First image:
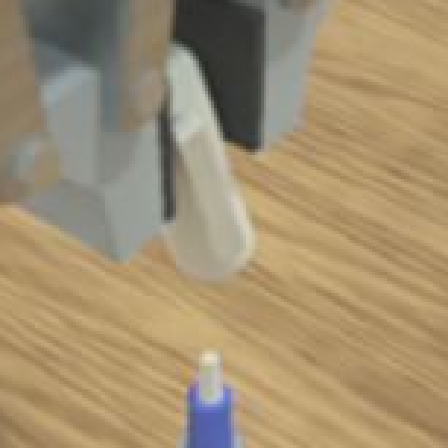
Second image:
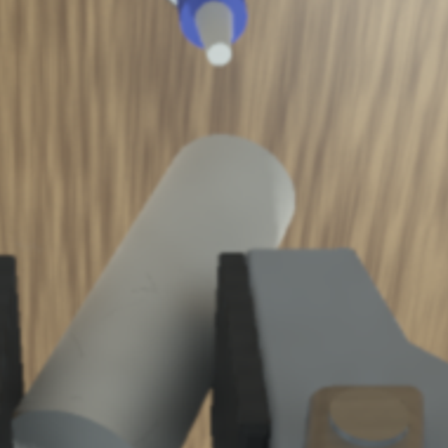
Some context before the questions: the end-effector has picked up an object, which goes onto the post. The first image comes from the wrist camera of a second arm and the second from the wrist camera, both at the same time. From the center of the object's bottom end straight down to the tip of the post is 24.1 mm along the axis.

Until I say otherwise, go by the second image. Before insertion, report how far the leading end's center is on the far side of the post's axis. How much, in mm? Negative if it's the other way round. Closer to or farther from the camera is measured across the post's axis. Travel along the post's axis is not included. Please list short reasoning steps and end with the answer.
The second image: leading end at (232, 189), post at (219, 54)
The first image: leading end at (213, 245), post at (209, 358)
Let g be the gap along the axis, d the offset away from the second image's camera, and s the offset to the right in the second image
s ≈ -0.7 mm
In the second image it looks 11.9 mm out along the axis: 0.45 g + 0.89 d + 0.01 s = 11.9
In the first image it looks 15.8 mm out along the axis: 0.69 g - 0.35 d + 0.63 s = 15.8
Solving: g = 24.1 mm, d = 1.2 mm
Answer: 1.2

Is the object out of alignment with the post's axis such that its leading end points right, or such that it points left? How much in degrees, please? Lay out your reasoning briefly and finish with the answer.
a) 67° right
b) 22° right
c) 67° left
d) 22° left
Leading end at (232, 189)
30 mm back along its center line: (109, 412)
If it were straight, that would be at (266, 418)
The difference has a component of 155.2 px left
At about 14.01 px/mm, that's 155.2 / 14.01 = 11.1 mm
Its tail end leans asin(11.1 / 30) = 22° that way, so its leading end points right
Answer: b

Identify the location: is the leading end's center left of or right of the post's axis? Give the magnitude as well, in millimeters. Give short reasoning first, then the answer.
Leading end at (232, 189), post at (219, 54)
Gap along the axis ≈ 24.1 mm
Pushed straight on, it lands at (213, 65)
Its miss has a component of 7.1 px left
Scale that way ≈ 9.67 px/mm
Offset = 7.1 / 9.67 = 0.7 mm
Answer: left, 0.7 mm
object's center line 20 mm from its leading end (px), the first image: (180, 165)
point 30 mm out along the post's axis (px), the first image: (207, 207)
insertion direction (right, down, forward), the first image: [0.00, 0.66, 0.76]
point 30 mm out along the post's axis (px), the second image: (244, 214)
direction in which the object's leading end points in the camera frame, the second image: [0.36, -0.60, 0.72]
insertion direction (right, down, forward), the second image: [-0.01, -0.61, 0.79]
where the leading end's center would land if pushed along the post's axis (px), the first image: (213, 363)

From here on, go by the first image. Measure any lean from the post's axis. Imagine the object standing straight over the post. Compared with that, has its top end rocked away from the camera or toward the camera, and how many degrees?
Toward the camera, 19 degrees.
